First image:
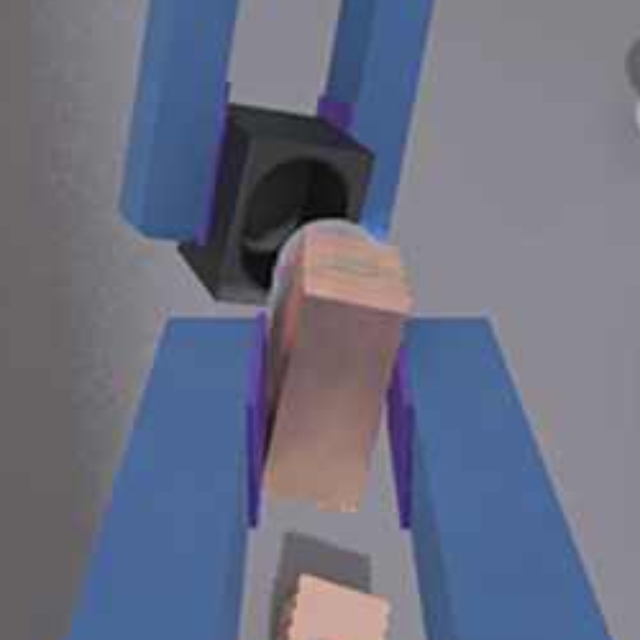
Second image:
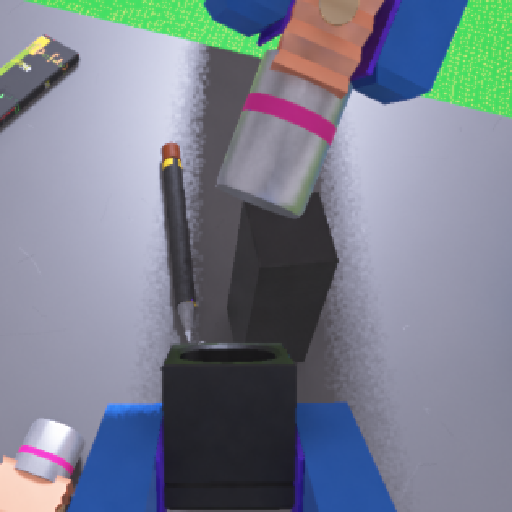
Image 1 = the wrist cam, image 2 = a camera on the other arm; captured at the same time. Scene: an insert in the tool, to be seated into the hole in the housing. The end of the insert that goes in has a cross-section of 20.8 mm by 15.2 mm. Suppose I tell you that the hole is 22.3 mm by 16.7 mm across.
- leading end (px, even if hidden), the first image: [327, 290]
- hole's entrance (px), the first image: [296, 229]
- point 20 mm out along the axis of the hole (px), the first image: [345, 276]
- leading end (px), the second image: [257, 201]
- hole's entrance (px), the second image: [228, 352]
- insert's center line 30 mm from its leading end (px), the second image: [327, 20]
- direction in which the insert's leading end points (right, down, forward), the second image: [-0.36, 0.91, 0.19]
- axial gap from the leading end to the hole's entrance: 25.2 mm
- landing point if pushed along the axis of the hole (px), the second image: [256, 352]
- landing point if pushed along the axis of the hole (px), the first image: [267, 228]
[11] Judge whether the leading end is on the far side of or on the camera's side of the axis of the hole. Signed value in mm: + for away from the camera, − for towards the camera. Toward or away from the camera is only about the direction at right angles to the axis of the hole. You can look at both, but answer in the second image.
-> 0.6
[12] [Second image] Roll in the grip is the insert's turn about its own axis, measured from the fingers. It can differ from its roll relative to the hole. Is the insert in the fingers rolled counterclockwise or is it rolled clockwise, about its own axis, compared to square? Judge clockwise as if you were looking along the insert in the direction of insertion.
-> clockwise
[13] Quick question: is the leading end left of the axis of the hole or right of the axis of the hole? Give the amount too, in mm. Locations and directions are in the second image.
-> right, 4.9 mm
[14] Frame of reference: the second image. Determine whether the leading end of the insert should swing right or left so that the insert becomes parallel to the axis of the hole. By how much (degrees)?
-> right, 22°
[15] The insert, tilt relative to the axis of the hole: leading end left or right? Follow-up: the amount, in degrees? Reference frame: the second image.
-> left, 22°
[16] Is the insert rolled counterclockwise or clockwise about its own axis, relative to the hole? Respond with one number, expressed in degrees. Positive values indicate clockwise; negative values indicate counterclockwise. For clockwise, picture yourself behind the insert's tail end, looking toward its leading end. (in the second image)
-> -1
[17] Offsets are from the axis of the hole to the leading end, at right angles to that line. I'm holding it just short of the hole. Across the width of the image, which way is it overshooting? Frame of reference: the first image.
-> To the left.
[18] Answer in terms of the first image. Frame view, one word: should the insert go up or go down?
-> down
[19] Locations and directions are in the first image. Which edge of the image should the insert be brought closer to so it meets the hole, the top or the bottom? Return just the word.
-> bottom
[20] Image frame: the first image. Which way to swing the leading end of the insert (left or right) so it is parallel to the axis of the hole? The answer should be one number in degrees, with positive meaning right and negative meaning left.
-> -21
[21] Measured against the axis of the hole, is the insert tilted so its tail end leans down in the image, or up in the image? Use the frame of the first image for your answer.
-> up
